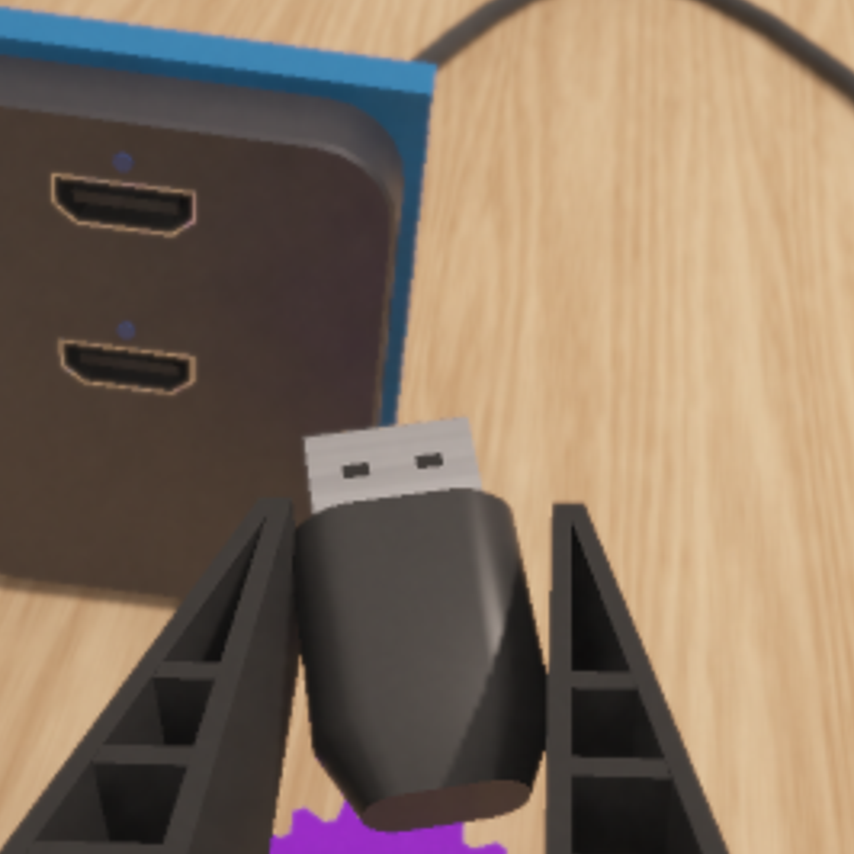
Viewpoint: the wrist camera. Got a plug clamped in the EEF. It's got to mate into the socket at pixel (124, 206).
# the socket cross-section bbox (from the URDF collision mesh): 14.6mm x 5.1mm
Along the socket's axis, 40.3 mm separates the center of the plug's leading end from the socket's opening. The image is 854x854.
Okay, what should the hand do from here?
Tilt the plug's back end 16.7° left and 11.6° to the near side, pivoting on its tip. Turn it 7.7° clockwise, as seen from its back end. Shift the plug 29.8 mm left and 11.4 mm to the far side. Then push it straight in.
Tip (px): (387, 440)
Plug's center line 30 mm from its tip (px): (438, 757)
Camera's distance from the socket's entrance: 18.1 cm
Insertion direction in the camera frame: [0.05, -0.63, 0.77]
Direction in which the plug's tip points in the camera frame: [-0.16, -0.81, 0.56]
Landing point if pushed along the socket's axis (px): (424, 203)
